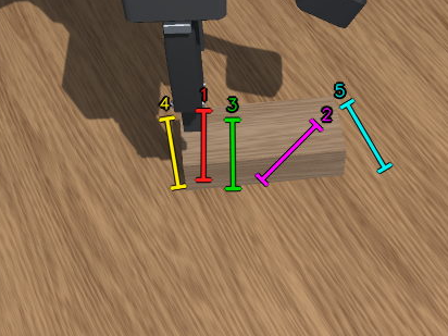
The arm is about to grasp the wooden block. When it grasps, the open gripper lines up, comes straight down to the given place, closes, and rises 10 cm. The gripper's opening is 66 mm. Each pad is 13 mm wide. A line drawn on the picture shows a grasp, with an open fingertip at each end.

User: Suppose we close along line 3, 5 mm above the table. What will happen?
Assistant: It's held firmly, and lifts cleanly.
